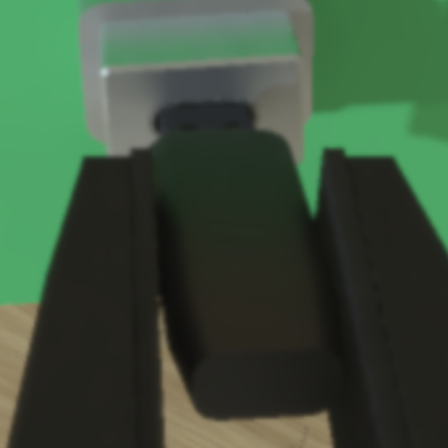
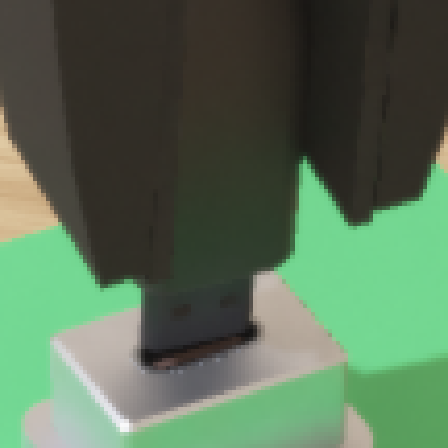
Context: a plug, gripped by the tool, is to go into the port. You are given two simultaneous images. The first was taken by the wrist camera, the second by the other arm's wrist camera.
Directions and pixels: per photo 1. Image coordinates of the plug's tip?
(204, 115)
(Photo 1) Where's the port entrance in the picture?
(204, 120)
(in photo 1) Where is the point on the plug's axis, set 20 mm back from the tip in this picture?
(241, 272)
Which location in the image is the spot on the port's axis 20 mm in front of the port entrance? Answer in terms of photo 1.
(226, 276)
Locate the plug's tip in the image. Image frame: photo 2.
(195, 333)
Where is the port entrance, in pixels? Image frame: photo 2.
(199, 343)
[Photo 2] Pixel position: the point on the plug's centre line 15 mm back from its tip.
(207, 159)
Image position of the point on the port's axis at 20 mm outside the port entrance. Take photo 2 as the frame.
(202, 111)
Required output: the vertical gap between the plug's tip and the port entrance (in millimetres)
0 mm
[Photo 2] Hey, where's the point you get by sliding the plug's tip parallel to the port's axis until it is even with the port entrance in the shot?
(194, 337)
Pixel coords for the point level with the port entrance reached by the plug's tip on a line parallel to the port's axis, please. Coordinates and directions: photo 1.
(204, 113)
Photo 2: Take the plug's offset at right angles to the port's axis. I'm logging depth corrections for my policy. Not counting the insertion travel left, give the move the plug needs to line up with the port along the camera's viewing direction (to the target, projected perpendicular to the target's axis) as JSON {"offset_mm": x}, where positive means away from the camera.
{"offset_mm": -1}
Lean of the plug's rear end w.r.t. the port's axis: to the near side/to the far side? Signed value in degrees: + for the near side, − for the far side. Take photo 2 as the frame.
-1
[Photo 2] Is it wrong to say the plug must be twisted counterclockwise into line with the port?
No
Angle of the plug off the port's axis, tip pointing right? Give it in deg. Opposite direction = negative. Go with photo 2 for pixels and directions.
-3
